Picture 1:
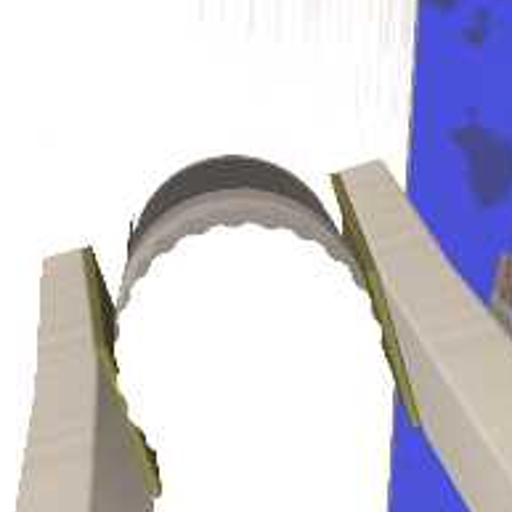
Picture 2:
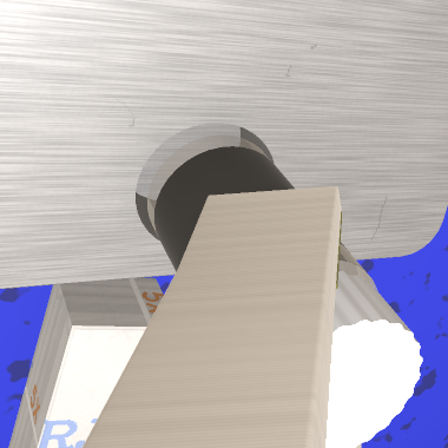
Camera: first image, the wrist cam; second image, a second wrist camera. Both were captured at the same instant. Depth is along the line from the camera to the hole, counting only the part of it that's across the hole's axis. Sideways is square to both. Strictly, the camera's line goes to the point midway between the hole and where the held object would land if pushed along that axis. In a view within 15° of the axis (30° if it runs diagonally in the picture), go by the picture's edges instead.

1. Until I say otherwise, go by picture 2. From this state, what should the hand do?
It's lined up and straight, so slide it straight in.
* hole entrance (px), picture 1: (240, 250)
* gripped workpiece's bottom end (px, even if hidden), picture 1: (234, 255)
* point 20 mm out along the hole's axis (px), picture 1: (245, 276)
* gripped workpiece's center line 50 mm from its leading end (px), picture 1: (245, 335)
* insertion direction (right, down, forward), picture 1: [0.13, 0.01, 0.99]
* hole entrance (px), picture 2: (208, 188)
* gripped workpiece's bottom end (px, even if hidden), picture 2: (210, 190)
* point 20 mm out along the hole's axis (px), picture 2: (243, 240)
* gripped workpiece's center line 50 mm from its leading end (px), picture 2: (316, 346)
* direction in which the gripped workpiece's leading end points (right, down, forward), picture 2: [-0.48, -0.46, 0.75]
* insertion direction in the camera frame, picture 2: [-0.48, -0.46, 0.75]
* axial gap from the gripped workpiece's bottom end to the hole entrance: 2.2 mm
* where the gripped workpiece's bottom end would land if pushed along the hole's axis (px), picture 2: (206, 185)
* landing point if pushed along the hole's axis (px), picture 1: (233, 253)
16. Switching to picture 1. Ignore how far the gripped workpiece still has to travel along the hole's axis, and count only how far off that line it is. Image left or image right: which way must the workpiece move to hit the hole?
Image right
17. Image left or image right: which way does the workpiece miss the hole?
Image left
